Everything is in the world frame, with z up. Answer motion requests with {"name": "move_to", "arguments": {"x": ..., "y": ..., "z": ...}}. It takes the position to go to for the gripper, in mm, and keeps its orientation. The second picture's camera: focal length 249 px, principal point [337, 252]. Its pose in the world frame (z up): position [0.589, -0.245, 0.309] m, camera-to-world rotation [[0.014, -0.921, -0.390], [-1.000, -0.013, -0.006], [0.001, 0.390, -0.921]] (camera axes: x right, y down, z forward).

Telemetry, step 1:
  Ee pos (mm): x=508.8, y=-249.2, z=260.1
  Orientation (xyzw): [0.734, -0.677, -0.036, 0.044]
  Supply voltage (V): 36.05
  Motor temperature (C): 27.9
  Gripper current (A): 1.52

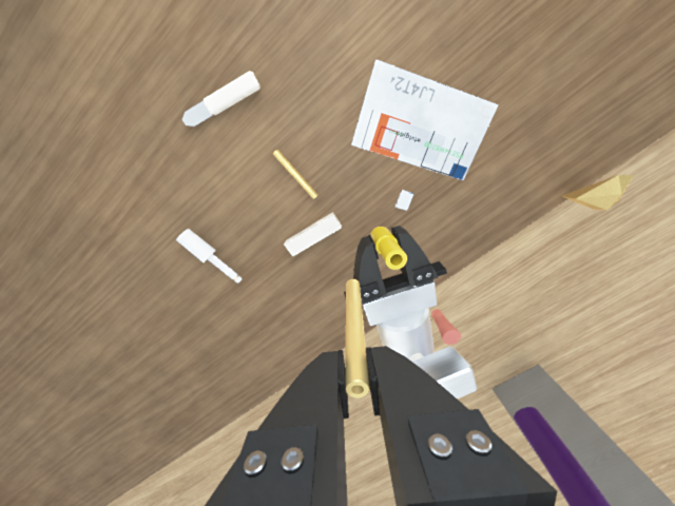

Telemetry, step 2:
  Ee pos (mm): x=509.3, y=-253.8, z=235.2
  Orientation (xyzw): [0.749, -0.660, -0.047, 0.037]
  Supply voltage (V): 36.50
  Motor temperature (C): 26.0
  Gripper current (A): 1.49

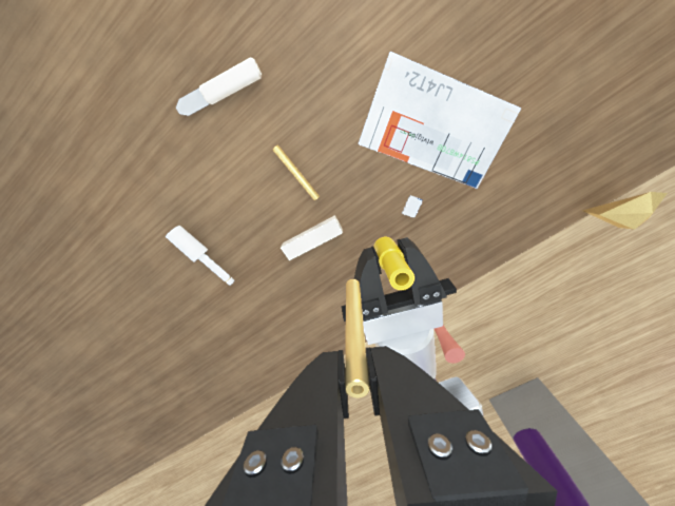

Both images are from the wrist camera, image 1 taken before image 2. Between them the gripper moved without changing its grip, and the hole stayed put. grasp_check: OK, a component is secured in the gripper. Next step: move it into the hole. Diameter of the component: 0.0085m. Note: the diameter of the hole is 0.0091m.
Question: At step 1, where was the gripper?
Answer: x=508.8, y=-249.2, z=260.1
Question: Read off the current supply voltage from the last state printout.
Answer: 36.50 V
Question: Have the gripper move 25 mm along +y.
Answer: {"name": "move_to", "arguments": {"x": 509.3, "y": -228.8, "z": 235.2}}
